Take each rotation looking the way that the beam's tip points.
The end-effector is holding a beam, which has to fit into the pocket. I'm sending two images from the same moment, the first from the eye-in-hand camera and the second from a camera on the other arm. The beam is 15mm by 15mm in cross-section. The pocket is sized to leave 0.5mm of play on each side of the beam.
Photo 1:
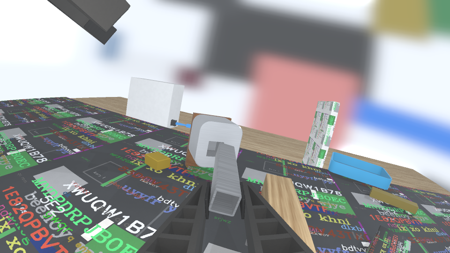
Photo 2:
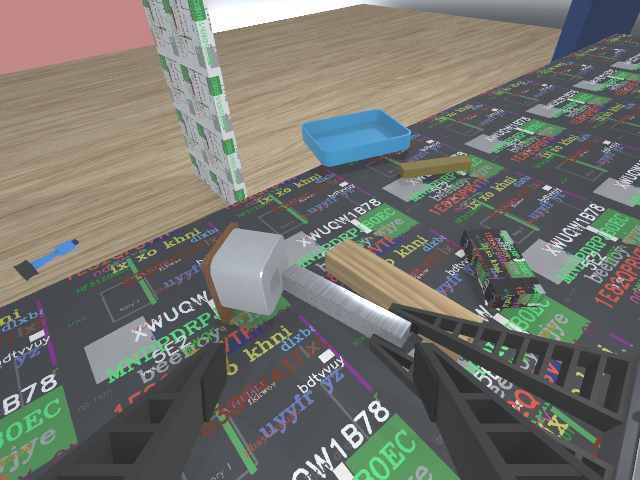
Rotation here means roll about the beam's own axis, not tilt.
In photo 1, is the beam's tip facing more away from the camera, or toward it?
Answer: Away

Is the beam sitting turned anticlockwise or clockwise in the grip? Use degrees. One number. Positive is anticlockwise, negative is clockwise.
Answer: -17.5
